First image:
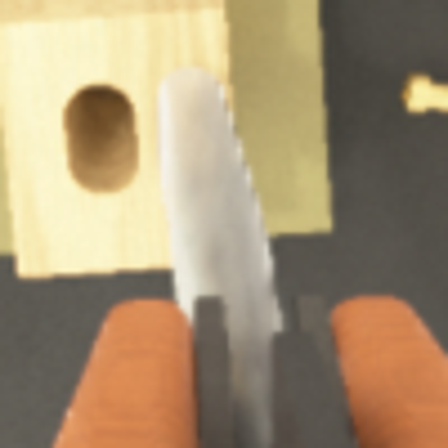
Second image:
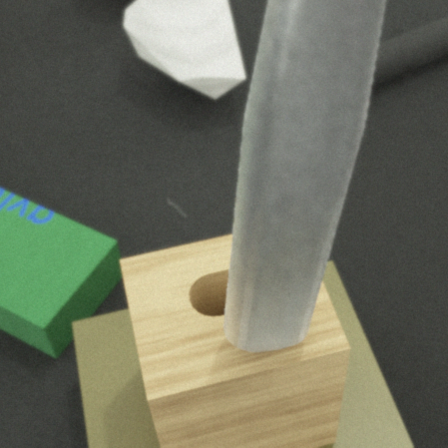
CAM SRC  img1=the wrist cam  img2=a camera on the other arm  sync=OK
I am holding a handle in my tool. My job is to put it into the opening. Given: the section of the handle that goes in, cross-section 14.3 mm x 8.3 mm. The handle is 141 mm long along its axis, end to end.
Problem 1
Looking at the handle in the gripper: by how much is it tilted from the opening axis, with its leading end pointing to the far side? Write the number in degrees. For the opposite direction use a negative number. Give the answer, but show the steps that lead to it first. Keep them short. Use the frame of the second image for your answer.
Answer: If it were straight, the handle would be seen about 31° from end-on
It's seen about 30° from end-on
Its back end leans 31 - 30 = 1° to the near side, so its leading end points to the far side
Answer: 1
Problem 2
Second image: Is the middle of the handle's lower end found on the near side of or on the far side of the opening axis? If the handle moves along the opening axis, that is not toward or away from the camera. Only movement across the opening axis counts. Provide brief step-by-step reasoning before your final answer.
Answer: The second image: leading end at x=264, y=338, opening at x=231, y=290
The first image: leading end at x=188, y=113, opening at x=101, y=139
Let g be the gap along the axis, d the offset away from the second image's camera, and s the offset to the right in the second image
s ≈ 5.4 mm
In the second image it looks -8.4 mm out along the axis: 0.57 g + 0.82 d - 0.03 s = -8.4
In the first image it looks 10.7 mm across the axis (right is positive): -1.0 d + 0.06 s = 10.7
Solving: g = 0.5 mm, d = -10.4 mm
Answer: Near side
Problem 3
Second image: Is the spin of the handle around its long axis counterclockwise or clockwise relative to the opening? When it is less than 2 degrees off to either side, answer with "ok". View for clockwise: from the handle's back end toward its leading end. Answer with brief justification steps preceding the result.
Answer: Across its leading end, its midline runs from x=239, y=341 to x=288, y=335
Matched to the opening, that would run from x=240, y=343 to x=288, y=333
So it's rolled about 5° clockwise
Answer: Clockwise
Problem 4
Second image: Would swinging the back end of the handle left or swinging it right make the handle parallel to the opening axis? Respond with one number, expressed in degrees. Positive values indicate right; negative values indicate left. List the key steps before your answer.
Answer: Leading end at x=264, y=338
50 mm back along its center line: x=304, y=124
If it were straight, that would be at x=261, y=117
The difference has a component of 42.3 px right
At about 8.52 px/mm, that's 42.3 / 8.52 = 5.0 mm
Its back end leans asin(5.0 / 50) = 6° that way, so its leading end points left
Answer: -6
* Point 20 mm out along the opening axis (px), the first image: x=95, y=205
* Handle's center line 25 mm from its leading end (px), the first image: x=201, y=175
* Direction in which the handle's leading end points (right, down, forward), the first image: [-0.03, -0.13, 0.99]
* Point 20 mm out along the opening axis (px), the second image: x=226, y=218
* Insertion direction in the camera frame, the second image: [0.03, 0.65, 0.76]
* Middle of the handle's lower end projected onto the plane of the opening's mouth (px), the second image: x=264, y=339
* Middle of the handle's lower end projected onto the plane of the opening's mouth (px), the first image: x=188, y=111
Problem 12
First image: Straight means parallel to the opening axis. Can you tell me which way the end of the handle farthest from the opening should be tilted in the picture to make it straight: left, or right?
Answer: Left
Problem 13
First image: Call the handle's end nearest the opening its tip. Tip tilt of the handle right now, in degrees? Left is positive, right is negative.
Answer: +2°
